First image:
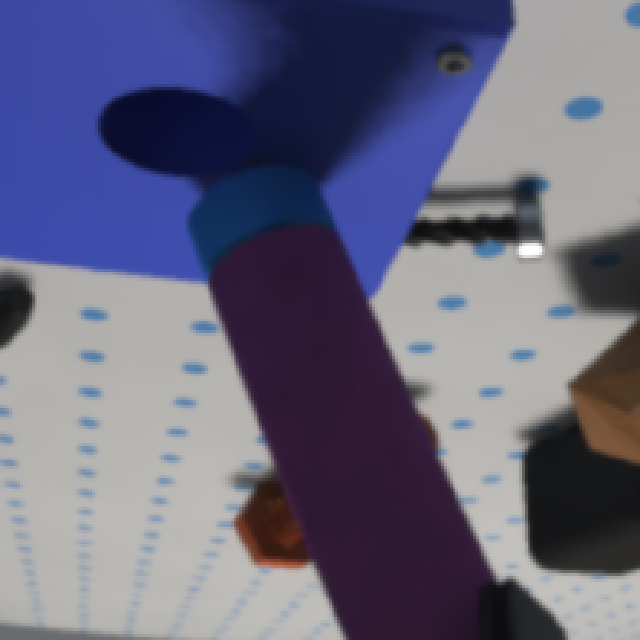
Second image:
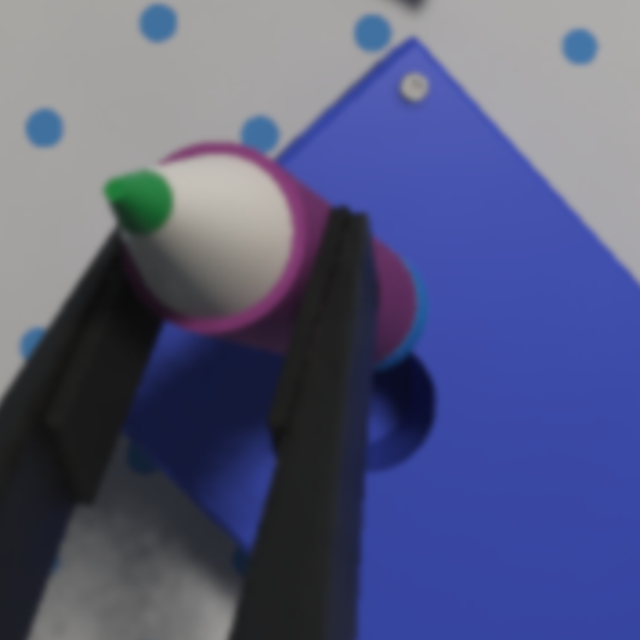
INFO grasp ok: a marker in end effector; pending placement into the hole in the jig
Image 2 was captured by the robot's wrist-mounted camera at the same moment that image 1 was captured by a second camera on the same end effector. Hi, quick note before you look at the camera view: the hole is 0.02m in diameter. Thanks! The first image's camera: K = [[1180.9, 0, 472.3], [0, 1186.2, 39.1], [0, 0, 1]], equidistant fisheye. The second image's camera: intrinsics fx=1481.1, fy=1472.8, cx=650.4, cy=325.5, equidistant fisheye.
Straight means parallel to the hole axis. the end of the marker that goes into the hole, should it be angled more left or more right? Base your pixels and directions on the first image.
right
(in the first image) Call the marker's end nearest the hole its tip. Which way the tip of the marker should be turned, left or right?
It should be turned to the right.
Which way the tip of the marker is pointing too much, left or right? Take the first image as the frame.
It points too much to the left.
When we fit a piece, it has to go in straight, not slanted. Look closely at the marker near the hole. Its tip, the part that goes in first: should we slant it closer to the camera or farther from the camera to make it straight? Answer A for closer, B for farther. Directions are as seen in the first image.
A
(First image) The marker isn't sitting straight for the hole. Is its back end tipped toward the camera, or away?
Toward
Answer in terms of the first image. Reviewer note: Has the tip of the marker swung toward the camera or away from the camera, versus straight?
The tip has swung 5° away from the camera.
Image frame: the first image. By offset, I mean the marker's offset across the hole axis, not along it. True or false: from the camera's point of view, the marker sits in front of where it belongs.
False
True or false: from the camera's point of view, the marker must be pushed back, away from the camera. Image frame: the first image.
False
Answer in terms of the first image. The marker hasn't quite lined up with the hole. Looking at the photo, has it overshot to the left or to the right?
It has overshot to the right.
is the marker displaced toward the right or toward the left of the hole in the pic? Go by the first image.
toward the right
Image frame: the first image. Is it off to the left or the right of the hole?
right
